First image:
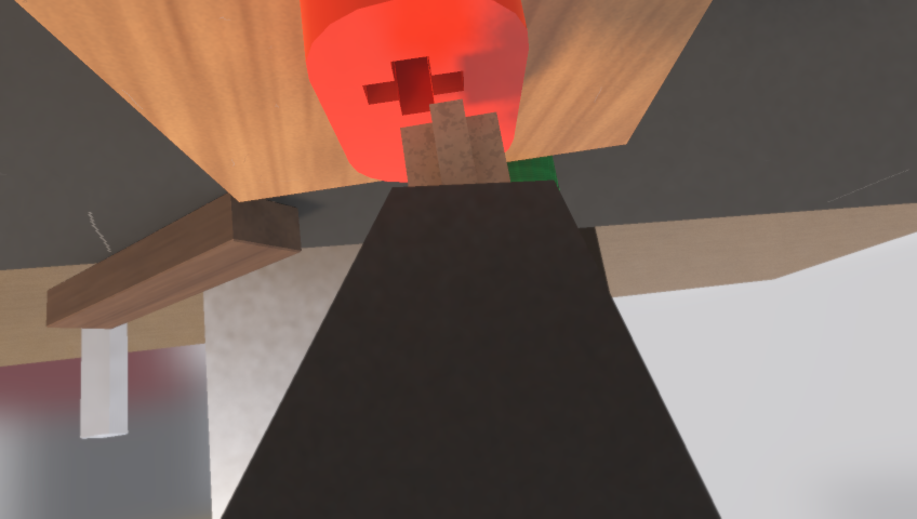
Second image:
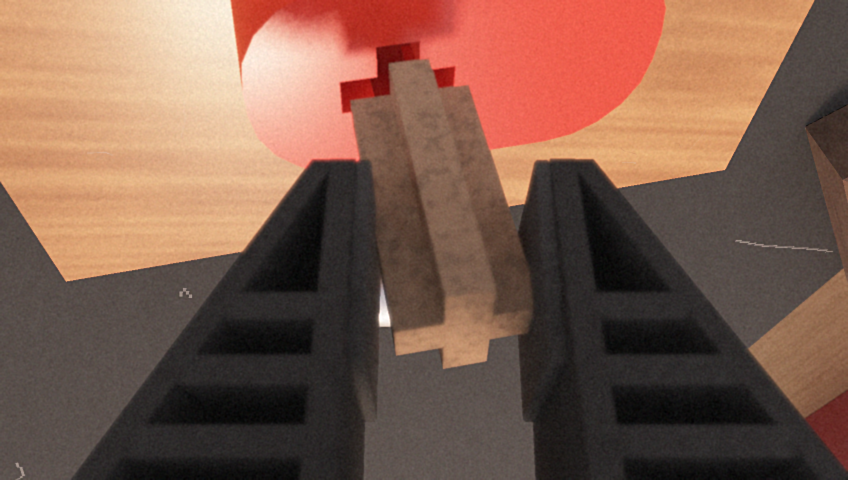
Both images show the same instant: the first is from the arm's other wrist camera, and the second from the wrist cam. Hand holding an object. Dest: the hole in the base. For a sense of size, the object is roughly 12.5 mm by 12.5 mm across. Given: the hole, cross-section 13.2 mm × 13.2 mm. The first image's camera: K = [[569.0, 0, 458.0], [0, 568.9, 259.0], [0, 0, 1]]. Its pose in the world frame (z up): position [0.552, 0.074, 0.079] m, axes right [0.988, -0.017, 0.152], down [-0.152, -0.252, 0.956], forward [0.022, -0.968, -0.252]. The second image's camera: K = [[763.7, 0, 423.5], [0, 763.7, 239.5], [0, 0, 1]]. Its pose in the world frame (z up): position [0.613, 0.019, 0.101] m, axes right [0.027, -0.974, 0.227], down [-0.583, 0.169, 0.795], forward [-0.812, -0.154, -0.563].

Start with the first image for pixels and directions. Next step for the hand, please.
Swing the object's back end 2 degrees farther from the camera, pivoting on its tip. Move the object 4 mm left. Then slide it straight in.
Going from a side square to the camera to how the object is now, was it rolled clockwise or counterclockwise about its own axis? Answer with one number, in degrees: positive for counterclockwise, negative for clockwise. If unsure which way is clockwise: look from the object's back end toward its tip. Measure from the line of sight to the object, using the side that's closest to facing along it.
-1
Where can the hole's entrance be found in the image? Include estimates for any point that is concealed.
(414, 88)
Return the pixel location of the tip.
(449, 127)
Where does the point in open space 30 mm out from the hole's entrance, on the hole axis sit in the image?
(447, 307)
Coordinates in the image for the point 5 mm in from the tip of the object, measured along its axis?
(455, 162)
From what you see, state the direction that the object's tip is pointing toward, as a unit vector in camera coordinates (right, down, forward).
[-0.15, -0.94, 0.29]
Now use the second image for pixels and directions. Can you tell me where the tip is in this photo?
(410, 106)
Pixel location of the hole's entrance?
(398, 90)
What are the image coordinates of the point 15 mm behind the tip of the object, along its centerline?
(438, 217)
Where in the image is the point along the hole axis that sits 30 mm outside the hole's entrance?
(465, 313)
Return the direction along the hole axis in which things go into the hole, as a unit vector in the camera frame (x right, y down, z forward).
[-0.23, -0.79, 0.56]
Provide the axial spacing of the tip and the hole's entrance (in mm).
7
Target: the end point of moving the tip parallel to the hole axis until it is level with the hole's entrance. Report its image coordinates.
(397, 65)
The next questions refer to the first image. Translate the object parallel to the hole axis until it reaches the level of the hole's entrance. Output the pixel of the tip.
(442, 83)
